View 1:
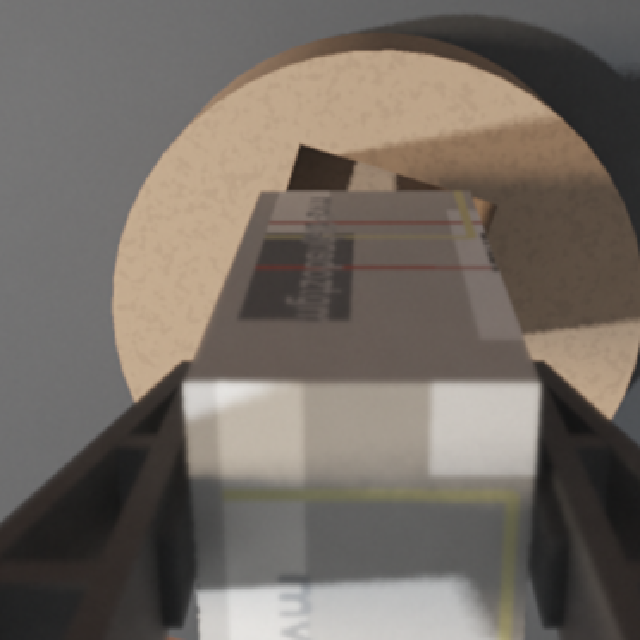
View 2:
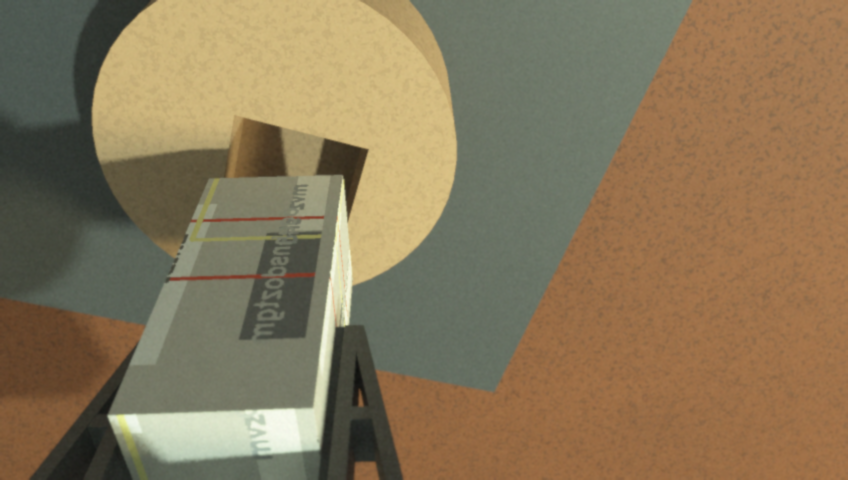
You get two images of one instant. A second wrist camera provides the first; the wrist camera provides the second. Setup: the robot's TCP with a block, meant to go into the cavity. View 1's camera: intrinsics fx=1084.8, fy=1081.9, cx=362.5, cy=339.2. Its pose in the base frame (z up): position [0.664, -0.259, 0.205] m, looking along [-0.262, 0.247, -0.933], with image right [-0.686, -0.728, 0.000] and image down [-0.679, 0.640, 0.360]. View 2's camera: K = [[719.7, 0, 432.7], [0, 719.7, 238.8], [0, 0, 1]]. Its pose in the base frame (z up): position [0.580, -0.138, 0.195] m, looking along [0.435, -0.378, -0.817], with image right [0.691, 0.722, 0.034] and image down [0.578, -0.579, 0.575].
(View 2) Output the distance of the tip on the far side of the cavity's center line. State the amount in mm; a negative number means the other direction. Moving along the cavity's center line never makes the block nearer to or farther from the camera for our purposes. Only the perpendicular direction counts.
2

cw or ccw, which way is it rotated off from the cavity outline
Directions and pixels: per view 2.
ccw

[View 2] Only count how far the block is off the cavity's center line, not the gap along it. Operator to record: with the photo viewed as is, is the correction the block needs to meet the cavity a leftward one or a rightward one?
Leftward

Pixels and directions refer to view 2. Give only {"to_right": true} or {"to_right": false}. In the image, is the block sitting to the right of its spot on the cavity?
{"to_right": true}

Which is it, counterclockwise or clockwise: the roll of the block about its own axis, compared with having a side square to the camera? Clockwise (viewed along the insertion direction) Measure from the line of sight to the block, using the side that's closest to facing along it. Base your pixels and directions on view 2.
Counterclockwise
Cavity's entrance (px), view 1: [368, 269]
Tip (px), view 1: [365, 289]
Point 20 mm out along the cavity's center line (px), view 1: [369, 311]
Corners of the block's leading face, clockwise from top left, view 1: [260, 190], [469, 191], [462, 382], [267, 382]
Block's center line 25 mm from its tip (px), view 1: [364, 354]
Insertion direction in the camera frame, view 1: [0.00, -0.36, 0.93]
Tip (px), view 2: [284, 231]
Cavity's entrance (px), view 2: [290, 188]
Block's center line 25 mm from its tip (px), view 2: [268, 301]
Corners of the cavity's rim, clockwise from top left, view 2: [234, 114], [369, 149], [339, 253], [215, 225]
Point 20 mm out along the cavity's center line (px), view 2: [278, 234]
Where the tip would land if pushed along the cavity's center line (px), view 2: [293, 195]
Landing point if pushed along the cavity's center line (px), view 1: [364, 257]
